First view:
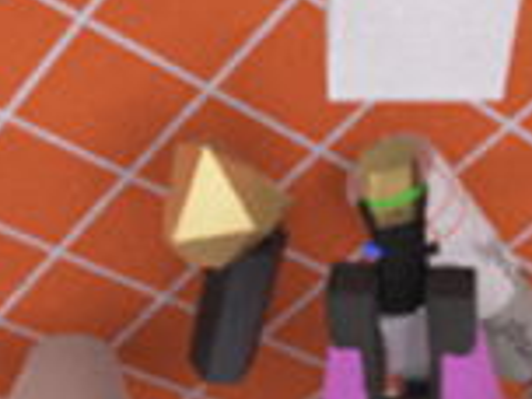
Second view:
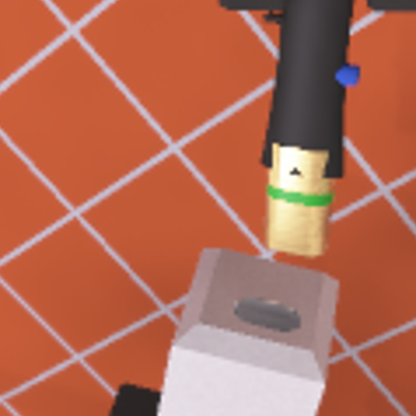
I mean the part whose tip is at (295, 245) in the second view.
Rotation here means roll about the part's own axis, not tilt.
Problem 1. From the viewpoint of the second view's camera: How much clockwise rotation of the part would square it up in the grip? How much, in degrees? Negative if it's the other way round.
-23
